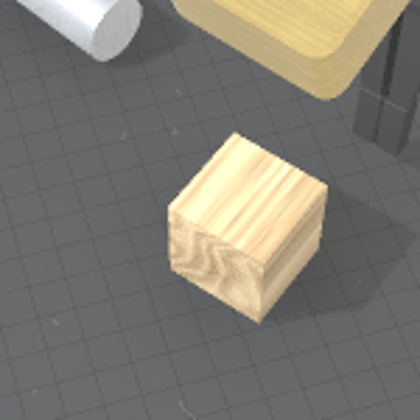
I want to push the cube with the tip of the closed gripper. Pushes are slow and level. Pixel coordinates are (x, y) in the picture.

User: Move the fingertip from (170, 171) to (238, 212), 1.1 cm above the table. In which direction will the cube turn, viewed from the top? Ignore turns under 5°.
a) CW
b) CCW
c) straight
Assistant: a
